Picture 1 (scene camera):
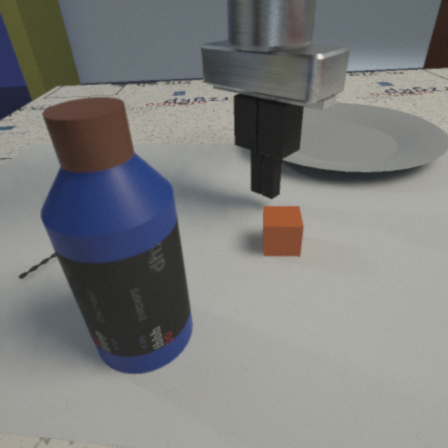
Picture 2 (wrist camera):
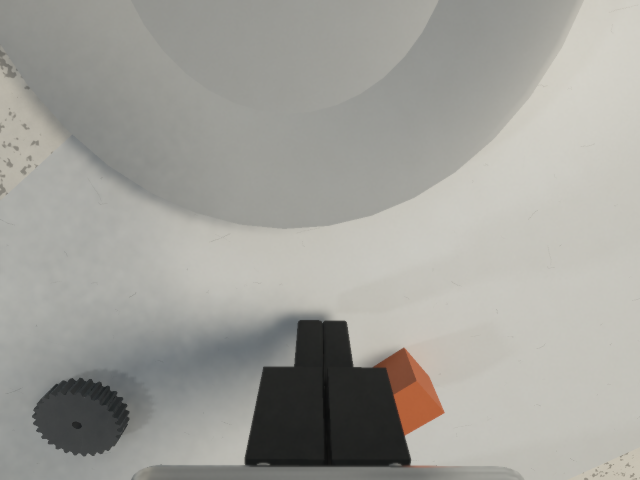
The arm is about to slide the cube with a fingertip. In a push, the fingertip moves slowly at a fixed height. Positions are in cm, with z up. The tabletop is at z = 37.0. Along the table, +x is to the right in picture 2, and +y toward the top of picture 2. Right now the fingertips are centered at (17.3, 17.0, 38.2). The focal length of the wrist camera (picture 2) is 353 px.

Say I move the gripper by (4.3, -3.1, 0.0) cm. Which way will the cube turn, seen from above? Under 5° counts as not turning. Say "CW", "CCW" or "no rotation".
CW
